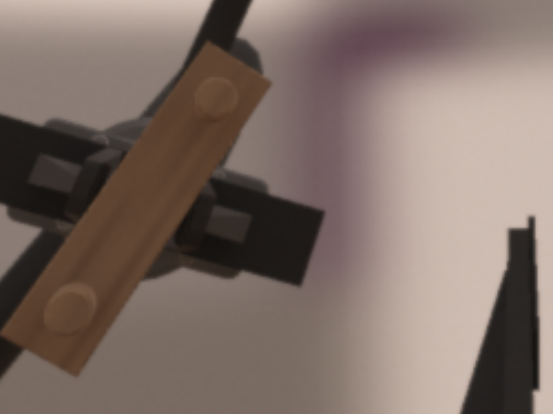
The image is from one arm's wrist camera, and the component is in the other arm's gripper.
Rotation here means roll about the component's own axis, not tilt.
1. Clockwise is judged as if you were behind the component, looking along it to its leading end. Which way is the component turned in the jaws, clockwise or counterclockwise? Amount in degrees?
14° counterclockwise

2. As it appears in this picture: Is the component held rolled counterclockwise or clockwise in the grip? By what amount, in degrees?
14° clockwise

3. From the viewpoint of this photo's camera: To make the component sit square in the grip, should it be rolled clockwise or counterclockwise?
counterclockwise
